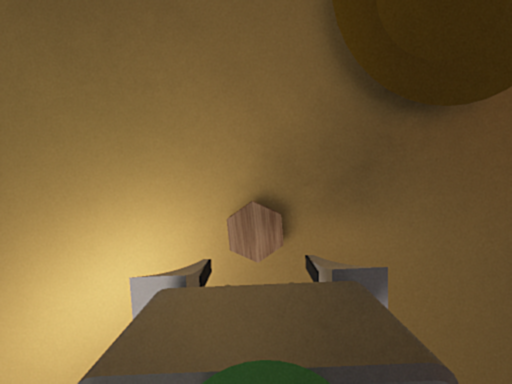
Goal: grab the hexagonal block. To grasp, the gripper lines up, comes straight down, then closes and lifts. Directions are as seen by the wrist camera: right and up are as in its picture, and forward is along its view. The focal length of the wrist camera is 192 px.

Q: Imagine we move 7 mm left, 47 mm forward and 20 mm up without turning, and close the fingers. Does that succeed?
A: Yes.

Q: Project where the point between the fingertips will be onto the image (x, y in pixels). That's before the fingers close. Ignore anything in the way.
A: [251, 228]

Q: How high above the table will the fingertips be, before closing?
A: 9 mm

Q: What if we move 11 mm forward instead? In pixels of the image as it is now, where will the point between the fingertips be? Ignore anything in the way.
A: [258, 258]

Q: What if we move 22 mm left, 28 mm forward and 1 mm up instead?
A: [235, 251]
